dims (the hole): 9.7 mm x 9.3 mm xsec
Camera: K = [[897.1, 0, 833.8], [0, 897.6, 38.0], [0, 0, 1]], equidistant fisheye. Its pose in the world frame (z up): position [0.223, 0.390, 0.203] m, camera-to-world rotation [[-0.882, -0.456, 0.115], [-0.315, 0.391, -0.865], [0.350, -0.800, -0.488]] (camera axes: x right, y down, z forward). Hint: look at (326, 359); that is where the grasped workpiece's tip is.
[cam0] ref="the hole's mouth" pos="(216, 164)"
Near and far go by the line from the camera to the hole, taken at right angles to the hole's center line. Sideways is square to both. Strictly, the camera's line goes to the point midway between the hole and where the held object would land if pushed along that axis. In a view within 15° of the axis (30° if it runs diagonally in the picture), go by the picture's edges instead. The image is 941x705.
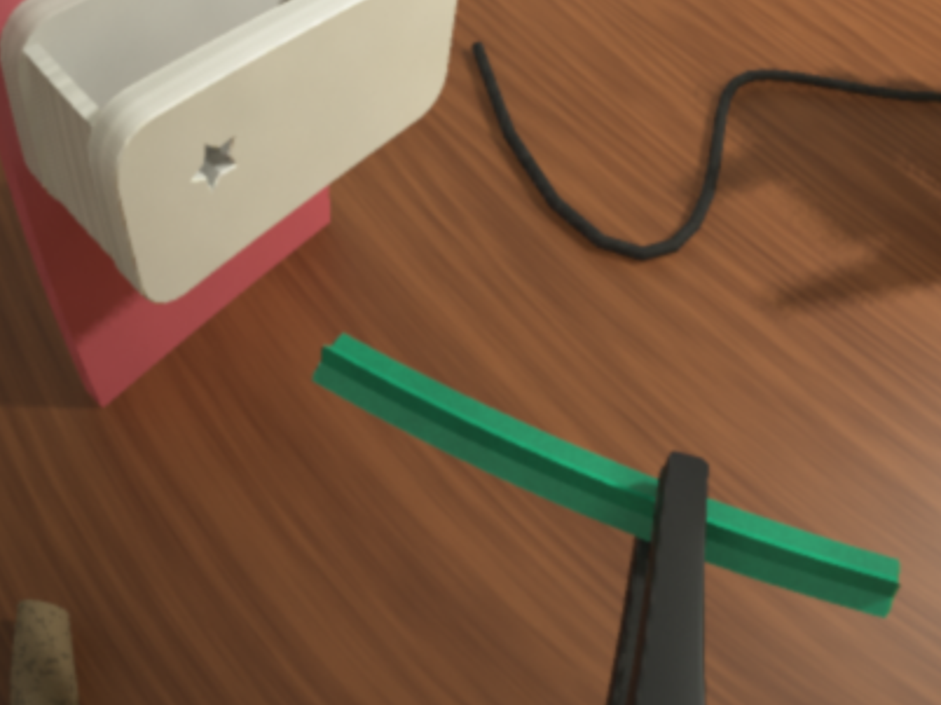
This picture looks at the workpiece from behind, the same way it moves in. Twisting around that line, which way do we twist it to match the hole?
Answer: Counterclockwise.
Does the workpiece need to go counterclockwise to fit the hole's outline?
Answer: Yes
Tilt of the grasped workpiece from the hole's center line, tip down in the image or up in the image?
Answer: down
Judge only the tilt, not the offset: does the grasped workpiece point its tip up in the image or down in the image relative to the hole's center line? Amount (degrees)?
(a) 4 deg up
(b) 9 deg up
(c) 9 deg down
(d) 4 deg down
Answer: c
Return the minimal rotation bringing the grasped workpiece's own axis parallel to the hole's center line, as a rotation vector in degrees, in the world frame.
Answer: [0, -4, -8]
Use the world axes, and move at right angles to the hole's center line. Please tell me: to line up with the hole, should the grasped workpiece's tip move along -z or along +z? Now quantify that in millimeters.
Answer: 8.6 mm +z
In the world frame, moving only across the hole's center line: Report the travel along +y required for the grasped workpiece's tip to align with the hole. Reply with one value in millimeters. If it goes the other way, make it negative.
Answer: -9.7
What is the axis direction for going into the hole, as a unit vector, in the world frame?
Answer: [1.00, 0.00, 0.00]
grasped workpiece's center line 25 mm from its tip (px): (474, 435)
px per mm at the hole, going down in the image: 6.0
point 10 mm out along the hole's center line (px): (255, 197)
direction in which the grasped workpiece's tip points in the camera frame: [-0.94, -0.34, 0.03]
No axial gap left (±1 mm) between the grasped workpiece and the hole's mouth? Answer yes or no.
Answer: no
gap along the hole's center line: 34.5 mm
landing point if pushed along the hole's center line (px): (179, 231)
